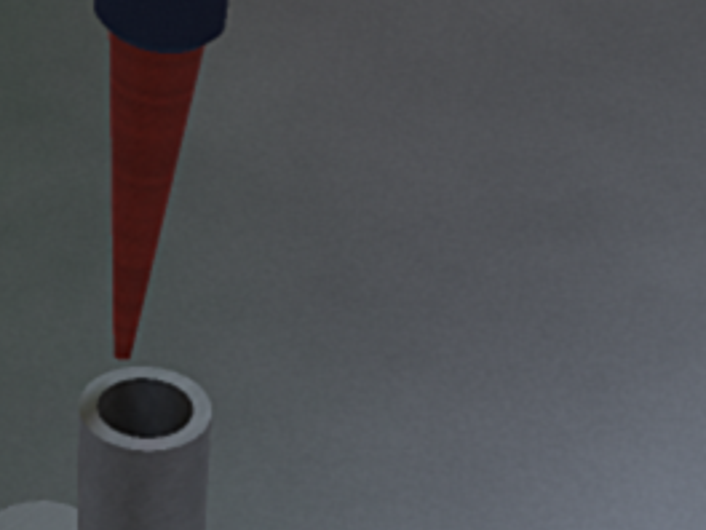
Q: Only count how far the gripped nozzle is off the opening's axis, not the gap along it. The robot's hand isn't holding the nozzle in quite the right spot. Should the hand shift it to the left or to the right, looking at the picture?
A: It should shift it to the right.
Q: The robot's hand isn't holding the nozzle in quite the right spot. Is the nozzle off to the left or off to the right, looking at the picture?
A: It's off to the left.
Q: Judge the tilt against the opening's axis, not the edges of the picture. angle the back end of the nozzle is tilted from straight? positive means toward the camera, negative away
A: -2.0°
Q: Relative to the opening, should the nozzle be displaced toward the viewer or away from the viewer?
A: Toward the viewer
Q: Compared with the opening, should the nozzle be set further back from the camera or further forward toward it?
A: Further forward
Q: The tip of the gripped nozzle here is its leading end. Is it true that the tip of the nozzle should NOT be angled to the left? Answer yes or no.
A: yes
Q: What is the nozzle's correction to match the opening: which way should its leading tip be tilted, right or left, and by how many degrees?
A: Right, 4.2 degrees
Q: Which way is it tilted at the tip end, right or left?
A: left
